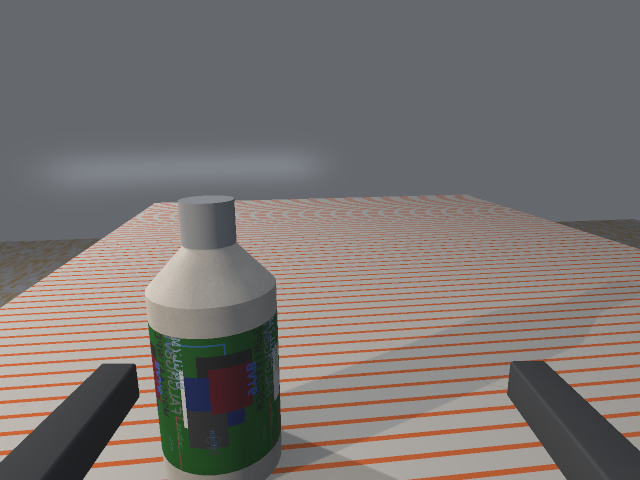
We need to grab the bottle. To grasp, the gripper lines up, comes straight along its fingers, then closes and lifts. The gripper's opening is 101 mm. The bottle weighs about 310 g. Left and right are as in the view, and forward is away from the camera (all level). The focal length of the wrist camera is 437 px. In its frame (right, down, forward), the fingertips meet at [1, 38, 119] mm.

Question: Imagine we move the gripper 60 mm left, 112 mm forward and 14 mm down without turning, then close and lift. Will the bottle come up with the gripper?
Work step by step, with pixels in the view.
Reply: Open fingertips: [112, 287] and [303, 286]
Their height above the table: 106 mm
Way in: clear.
The fingers overlap it by 30 mm from their tips.
Width at the pads: 67 mm
Once gripped, the pads press on it about 10° from head-on.
Weight: about 310 g
Center of mass: [217, 359]
The pads can hold that.
Answer: Yes

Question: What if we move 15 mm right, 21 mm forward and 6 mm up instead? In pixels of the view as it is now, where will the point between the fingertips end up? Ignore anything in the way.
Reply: [368, 324]

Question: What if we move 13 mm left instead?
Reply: [276, 380]
